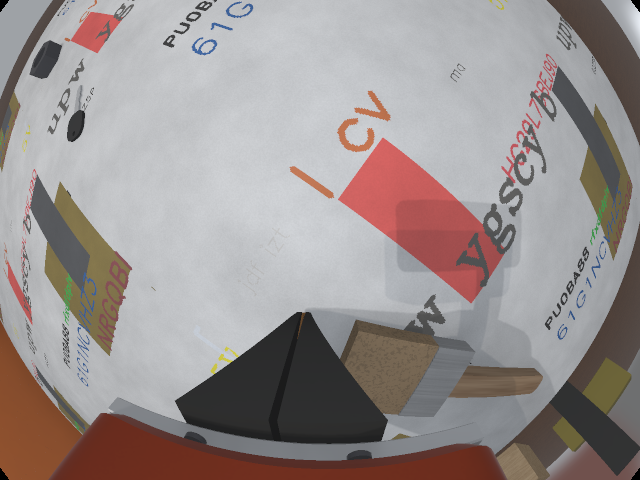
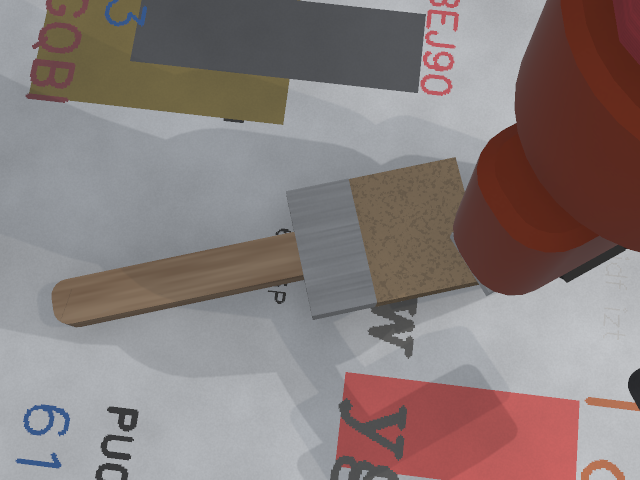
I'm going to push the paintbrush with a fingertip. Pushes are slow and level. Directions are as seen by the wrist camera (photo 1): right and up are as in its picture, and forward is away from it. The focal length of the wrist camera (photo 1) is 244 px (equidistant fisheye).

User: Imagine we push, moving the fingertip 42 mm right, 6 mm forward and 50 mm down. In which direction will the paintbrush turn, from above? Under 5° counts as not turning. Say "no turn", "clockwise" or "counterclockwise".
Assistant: counterclockwise

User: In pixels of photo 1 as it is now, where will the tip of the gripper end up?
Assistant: (380, 393)
